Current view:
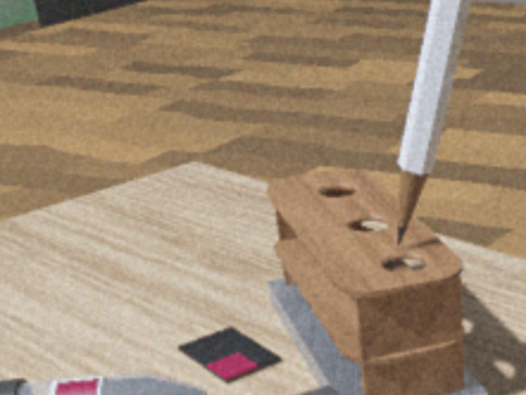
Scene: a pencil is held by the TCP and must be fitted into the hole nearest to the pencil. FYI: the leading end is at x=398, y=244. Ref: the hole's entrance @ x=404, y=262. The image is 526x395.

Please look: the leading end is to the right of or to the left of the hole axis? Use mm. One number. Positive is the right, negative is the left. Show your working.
Leading end at x=398, y=244, hole at x=404, y=262
Gap along the axis ≈ 1.7 mm
Pushed straight in, it lands at x=399, y=249
Its miss has a component of 4.9 px to the left
Scale that way ≈ 3.44 px/mm
Offset = 4.9 / 3.44 = 1.4 mm
Answer: -1.4

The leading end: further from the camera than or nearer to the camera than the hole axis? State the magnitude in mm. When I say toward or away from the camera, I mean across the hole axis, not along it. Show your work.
Leading end at x=398, y=244, hole at x=404, y=262
Gap along the axis ≈ 1.7 mm
Pushed straight in, it lands at x=399, y=249
Its miss has a component of 13.2 px further from the camera
Scale that way ≈ 1.35 px/mm
Offset = 13.2 / 1.35 = 9.8 mm
Answer: further, 9.8 mm

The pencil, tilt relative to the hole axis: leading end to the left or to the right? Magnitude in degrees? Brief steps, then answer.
Leading end at x=398, y=244
50 mm back along its center line: x=435, y=75
If it were straight, that would be at x=386, y=70
The difference has a component of 48.3 px to the right
At about 3.71 px/mm, that's 48.3 / 3.71 = 13.0 mm
Its top leans asin(13.0 / 50) = 15° that way, so its leading end points to the left
Answer: left, 15°

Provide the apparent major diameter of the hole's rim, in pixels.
44 px

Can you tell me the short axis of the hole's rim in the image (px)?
17 px

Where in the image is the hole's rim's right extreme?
x=426, y=261

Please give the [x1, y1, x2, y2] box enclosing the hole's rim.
[383, 253, 426, 271]

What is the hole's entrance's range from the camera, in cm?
28.9 cm

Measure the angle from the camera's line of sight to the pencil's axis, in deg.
69°

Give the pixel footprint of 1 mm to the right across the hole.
3.5

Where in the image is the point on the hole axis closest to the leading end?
x=404, y=256

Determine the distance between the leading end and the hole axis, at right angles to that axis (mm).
9.9 mm
